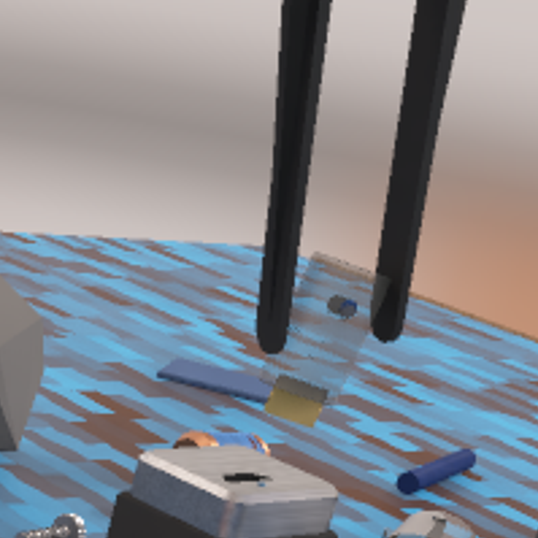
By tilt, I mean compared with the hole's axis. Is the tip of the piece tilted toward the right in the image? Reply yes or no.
no
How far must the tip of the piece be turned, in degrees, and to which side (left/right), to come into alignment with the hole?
8 degrees, right
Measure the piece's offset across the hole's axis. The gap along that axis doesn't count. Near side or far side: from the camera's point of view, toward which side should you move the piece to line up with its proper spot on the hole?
Near side
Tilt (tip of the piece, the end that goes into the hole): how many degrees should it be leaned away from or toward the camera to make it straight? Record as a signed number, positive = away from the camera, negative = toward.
9°
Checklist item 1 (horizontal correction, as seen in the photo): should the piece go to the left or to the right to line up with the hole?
Left
